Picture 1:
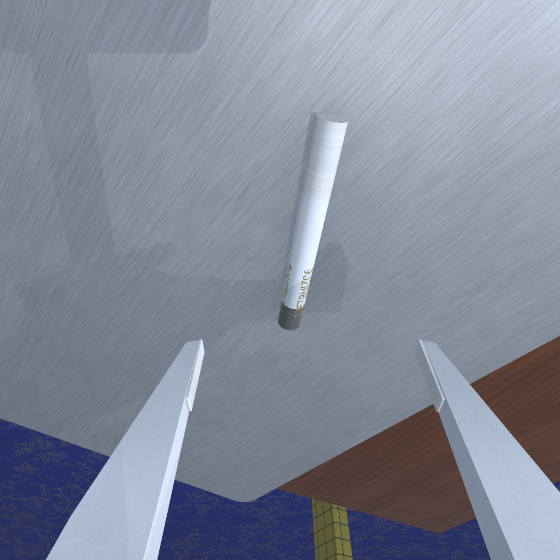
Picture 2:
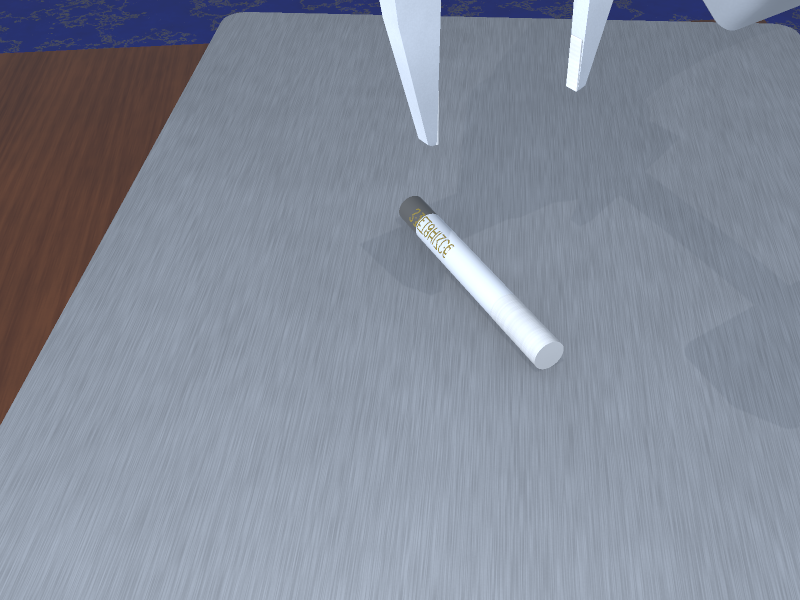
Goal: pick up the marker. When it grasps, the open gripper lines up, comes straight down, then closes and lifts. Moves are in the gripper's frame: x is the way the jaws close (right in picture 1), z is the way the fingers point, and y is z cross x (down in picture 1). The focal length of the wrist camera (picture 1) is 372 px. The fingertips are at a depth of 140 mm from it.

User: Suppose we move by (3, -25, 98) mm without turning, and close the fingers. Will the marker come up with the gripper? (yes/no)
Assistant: yes
